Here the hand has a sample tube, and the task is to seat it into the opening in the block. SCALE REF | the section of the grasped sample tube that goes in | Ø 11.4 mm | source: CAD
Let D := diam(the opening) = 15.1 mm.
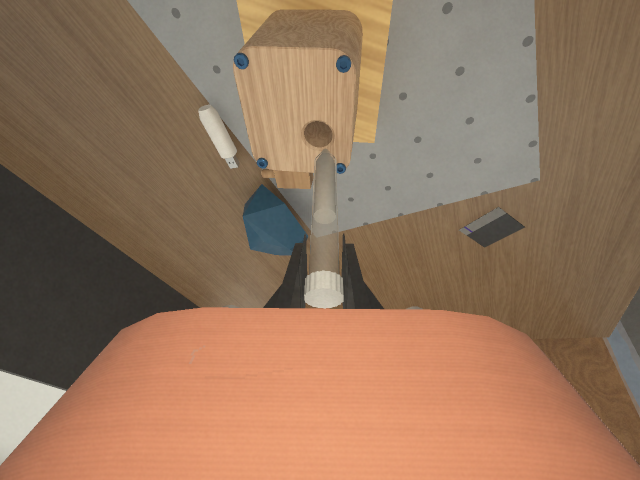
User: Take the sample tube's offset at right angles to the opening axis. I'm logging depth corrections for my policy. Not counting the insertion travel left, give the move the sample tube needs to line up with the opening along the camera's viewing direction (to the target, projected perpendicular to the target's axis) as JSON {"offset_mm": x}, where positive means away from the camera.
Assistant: {"offset_mm": -7.2}

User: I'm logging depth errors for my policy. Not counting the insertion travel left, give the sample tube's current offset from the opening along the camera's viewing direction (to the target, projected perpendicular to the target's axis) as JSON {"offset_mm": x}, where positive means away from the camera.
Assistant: {"offset_mm": 7.2}

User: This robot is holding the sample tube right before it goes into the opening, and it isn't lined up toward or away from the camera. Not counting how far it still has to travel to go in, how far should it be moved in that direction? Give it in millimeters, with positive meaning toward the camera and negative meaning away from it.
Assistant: +7.2 mm

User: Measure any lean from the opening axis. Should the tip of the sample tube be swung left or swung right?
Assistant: It should be swung right.

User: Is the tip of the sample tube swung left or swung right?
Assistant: It's swung left.

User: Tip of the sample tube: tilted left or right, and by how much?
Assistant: Left by 7°

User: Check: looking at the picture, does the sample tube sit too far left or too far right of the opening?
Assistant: Too far right

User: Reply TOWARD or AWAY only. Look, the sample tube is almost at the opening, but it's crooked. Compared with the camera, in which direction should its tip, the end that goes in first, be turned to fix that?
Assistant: TOWARD
